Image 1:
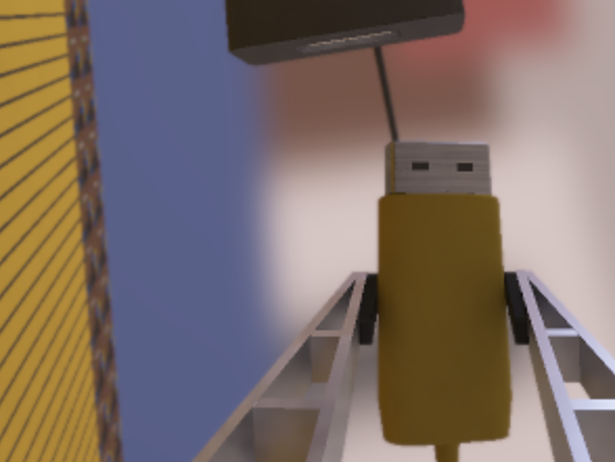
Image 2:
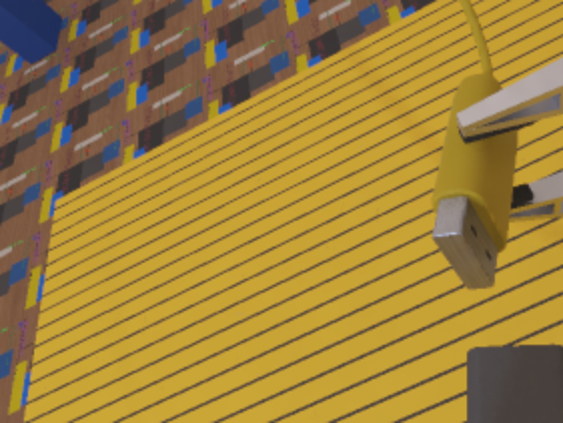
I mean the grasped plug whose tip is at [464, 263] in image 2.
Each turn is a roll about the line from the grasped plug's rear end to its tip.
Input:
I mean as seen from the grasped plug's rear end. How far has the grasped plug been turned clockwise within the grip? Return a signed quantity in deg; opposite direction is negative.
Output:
17

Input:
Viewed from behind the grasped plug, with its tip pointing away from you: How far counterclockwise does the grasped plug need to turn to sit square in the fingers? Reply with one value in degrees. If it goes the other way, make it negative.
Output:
17

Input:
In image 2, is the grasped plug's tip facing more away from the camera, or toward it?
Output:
toward
